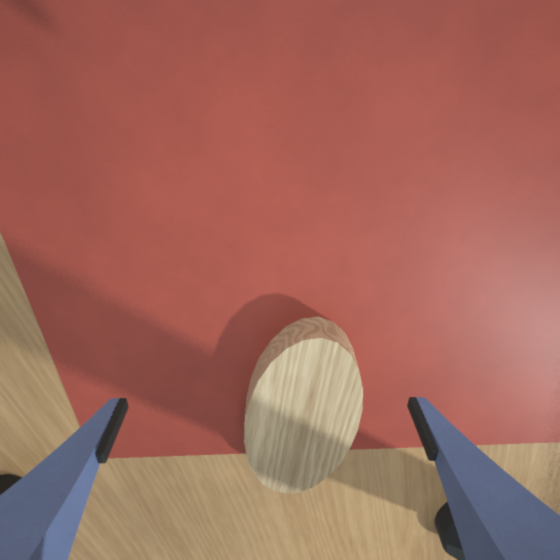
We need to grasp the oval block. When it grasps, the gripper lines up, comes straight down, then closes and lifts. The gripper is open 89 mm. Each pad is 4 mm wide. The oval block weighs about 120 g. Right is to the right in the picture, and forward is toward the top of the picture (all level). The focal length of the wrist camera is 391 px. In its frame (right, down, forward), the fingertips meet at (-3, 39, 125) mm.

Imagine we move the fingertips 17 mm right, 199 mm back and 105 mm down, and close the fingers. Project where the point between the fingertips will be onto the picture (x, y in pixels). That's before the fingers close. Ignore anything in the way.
(294, 479)

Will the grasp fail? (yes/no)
yes

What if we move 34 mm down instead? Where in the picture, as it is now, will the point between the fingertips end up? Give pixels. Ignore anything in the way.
(269, 335)

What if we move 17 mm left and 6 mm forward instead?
(215, 387)

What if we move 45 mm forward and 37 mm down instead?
(267, 224)

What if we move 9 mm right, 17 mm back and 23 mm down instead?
(292, 386)

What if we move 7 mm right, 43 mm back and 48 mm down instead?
(285, 388)

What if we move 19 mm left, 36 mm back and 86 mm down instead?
(236, 329)

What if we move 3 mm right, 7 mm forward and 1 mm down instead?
(277, 381)
